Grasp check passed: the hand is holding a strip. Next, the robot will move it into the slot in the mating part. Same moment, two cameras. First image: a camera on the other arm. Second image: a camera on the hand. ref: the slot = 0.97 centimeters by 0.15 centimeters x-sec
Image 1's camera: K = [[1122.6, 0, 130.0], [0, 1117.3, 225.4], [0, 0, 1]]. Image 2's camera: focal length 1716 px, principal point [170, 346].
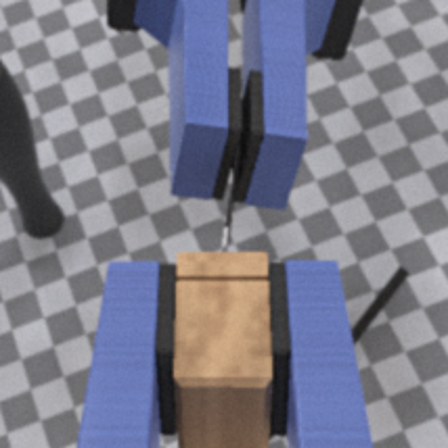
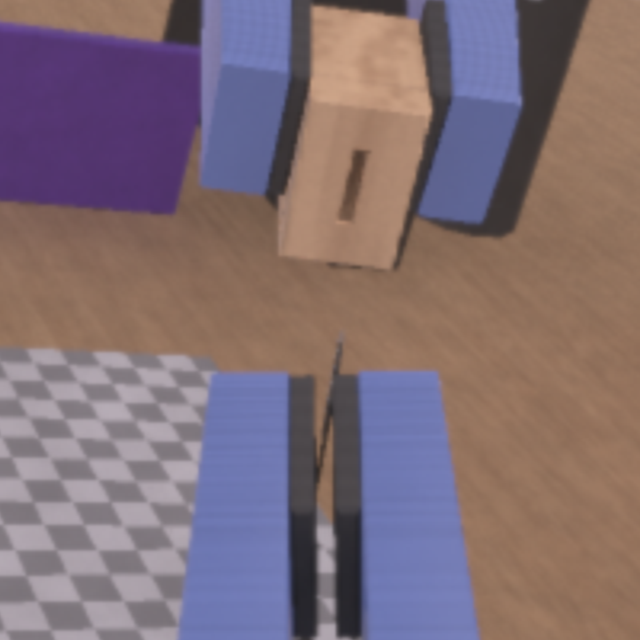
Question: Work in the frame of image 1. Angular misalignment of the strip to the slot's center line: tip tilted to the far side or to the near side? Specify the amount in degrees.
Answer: far side, 16.5°
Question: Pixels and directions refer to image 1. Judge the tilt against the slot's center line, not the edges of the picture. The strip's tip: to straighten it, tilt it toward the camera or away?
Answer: Toward, by 16.5°.
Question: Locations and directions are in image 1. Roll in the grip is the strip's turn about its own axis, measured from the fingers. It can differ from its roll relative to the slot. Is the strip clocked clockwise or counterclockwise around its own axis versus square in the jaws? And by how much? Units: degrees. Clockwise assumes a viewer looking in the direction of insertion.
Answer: clockwise, 10.9°
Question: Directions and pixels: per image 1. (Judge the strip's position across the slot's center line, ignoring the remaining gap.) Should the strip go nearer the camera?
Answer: Yes
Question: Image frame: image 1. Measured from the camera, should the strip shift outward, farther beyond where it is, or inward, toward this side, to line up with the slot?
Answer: Inward
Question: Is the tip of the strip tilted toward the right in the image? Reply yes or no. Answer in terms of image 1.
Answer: no
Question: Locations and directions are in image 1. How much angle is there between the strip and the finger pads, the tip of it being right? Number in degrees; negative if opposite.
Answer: -3.6
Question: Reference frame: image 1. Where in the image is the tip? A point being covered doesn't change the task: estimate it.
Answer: [223, 256]
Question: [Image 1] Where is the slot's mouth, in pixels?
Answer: [222, 293]
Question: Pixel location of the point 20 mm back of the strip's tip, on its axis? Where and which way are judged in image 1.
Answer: [237, 158]
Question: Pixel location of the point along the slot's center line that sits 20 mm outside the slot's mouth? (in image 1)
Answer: [221, 201]
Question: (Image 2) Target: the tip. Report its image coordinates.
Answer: [335, 366]
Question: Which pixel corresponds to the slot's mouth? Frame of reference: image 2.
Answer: [353, 187]
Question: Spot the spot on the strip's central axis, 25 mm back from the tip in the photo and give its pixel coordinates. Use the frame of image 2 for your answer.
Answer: [322, 455]
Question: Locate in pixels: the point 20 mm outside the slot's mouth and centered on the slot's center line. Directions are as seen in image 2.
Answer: [360, 288]
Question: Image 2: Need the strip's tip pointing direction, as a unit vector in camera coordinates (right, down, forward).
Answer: [0.14, -0.34, 0.93]
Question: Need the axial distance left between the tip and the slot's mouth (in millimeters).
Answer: 18 mm
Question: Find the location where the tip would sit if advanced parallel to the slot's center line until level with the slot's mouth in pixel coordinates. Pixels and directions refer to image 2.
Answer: [330, 274]
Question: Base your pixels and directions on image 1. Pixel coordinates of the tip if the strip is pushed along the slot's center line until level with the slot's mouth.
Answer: [224, 338]
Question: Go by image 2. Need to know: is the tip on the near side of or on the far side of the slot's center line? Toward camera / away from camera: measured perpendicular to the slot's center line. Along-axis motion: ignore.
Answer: far side
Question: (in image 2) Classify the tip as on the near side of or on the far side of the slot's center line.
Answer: far side
